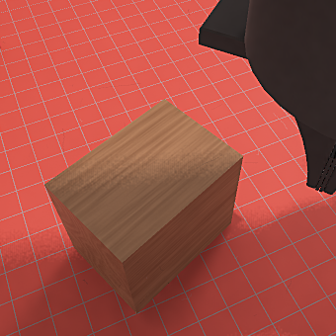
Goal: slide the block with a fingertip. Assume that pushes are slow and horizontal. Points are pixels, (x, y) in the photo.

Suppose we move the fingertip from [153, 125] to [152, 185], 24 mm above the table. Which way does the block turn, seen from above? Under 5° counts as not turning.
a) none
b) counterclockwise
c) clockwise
c
